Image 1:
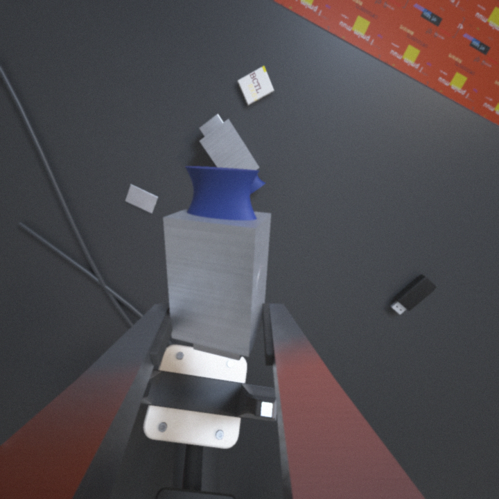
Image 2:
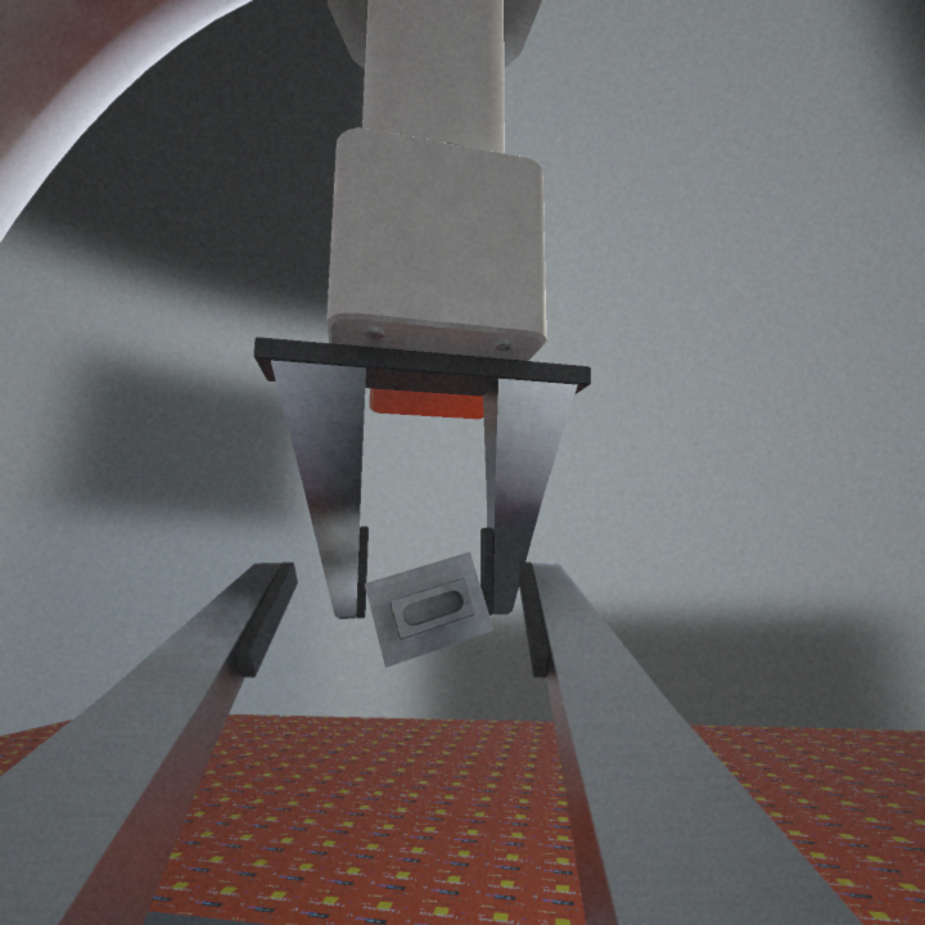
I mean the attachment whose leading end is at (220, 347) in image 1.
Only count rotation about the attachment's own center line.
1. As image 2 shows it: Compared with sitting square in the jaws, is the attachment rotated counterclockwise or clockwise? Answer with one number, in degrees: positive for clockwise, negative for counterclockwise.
-16

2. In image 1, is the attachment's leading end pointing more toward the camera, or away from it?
away
